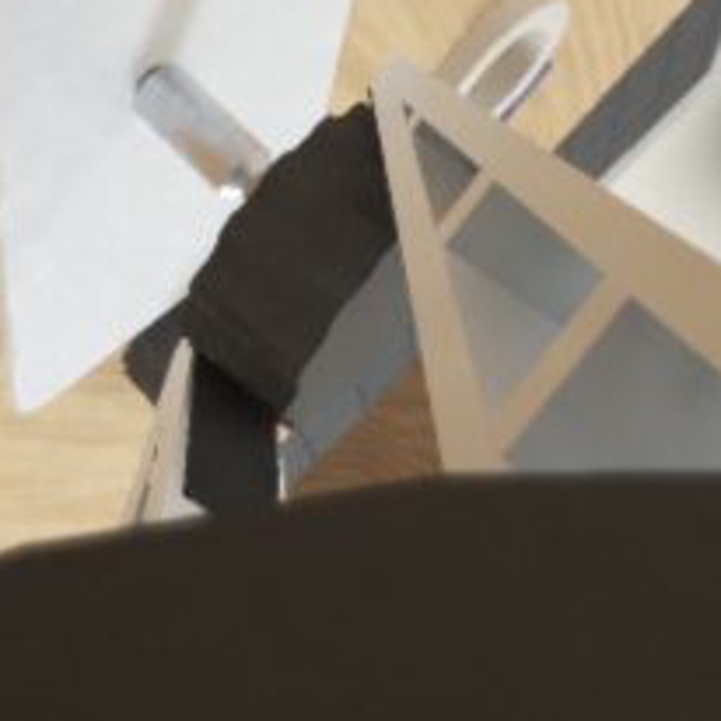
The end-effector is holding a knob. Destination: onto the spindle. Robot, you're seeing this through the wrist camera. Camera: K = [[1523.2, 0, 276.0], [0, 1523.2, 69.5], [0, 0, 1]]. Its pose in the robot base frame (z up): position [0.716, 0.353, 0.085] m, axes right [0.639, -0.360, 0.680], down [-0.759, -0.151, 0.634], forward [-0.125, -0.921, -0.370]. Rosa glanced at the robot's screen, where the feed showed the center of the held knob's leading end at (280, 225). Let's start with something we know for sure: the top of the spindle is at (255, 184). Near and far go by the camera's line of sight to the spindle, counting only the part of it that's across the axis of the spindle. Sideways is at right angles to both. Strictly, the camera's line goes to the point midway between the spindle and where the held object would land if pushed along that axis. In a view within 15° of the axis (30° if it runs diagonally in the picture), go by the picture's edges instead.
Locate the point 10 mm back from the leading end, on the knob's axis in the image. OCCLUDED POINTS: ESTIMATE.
(356, 284)

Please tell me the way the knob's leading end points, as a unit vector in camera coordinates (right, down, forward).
[-0.75, -0.56, 0.34]

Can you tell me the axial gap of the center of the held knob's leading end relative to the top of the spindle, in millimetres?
14.0 mm

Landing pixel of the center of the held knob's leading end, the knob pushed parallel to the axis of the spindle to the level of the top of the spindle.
(190, 136)

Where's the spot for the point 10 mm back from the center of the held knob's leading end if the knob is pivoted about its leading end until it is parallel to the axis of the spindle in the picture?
(348, 292)

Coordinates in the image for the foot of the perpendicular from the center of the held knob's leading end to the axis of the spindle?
(335, 262)

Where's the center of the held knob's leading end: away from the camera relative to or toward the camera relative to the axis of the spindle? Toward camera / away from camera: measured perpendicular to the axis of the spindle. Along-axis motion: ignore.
Toward

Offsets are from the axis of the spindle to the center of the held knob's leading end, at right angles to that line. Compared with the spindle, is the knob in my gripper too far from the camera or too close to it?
It's too close to the camera.

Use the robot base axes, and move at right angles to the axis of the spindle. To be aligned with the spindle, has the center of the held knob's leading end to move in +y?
No

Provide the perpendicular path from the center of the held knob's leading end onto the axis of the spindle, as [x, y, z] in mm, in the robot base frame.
[-4.0, -25.2, 0.0]

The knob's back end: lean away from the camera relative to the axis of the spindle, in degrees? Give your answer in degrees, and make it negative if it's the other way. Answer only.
1.0

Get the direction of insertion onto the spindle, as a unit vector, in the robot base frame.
[0.00, 0.00, -1.00]

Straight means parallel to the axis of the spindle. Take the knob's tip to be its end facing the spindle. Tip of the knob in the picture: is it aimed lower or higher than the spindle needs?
lower

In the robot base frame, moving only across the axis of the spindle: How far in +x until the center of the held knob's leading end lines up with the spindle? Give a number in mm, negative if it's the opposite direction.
-4.0
